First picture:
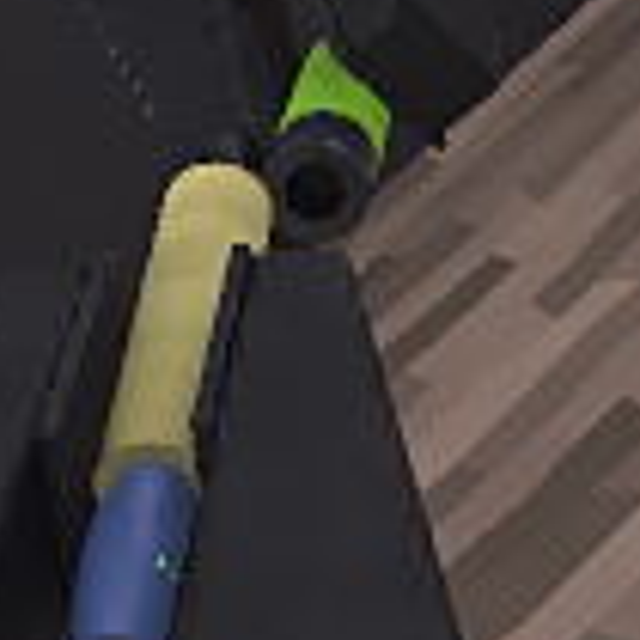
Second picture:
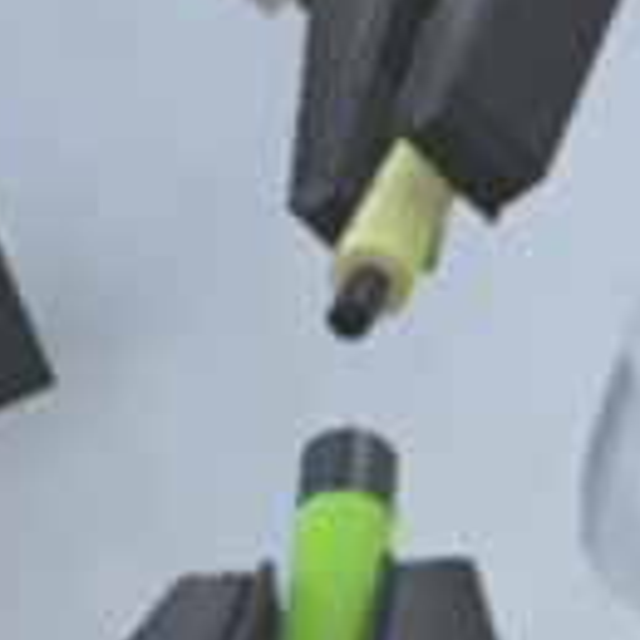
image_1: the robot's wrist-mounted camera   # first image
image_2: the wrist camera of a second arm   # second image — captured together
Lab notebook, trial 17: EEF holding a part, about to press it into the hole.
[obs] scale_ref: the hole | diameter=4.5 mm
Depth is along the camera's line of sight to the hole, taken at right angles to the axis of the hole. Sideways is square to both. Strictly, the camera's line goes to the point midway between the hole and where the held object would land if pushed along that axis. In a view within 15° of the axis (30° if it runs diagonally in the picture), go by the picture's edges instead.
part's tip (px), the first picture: (230,156)
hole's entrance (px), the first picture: (314,192)
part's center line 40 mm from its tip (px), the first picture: (145,530)
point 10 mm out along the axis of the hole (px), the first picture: (301,235)
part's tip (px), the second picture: (347,323)
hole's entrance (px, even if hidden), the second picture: (350,458)
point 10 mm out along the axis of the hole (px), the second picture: (358,375)
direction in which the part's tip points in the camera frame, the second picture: [-0.15, 0.51, -0.85]
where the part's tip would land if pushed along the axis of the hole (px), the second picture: (340,394)
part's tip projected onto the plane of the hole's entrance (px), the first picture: (245,122)
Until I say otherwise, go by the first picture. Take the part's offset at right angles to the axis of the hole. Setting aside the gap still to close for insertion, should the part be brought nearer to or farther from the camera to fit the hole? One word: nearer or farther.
farther
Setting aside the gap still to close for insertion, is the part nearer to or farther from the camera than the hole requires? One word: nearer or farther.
nearer
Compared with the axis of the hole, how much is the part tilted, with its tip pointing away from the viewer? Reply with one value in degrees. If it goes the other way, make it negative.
-14
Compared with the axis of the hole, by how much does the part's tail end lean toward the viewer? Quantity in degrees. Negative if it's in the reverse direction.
-14
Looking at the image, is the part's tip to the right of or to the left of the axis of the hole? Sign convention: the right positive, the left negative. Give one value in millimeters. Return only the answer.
-6.4
